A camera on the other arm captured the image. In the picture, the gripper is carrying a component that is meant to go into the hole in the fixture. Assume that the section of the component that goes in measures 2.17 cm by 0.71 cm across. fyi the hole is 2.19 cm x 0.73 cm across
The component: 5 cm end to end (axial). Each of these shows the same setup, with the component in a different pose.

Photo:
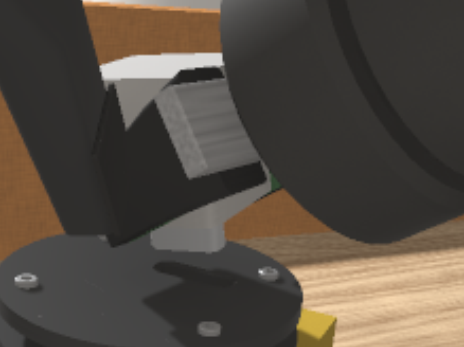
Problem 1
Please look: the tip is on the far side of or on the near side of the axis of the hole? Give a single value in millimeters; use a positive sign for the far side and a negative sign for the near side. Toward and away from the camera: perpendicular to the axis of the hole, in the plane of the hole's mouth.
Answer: 5.0
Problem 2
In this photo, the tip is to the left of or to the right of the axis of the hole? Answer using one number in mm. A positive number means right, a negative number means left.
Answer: -2.2
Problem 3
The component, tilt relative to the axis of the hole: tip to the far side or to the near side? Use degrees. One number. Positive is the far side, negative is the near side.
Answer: -2
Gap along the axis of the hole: 5.9 mm

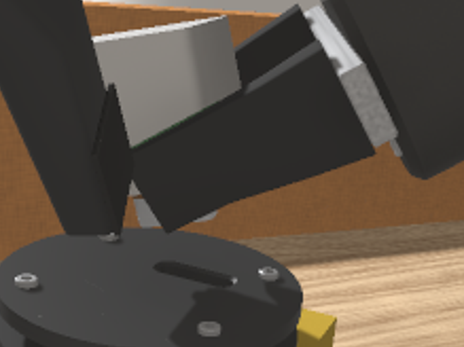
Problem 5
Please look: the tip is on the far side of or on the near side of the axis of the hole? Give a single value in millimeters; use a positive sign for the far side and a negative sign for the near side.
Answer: 2.1
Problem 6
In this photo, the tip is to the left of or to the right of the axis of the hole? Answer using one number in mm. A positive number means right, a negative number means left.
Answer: -5.4
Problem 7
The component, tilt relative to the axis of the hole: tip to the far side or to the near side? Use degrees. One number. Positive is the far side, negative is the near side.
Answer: -6
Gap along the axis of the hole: 14.3 mm
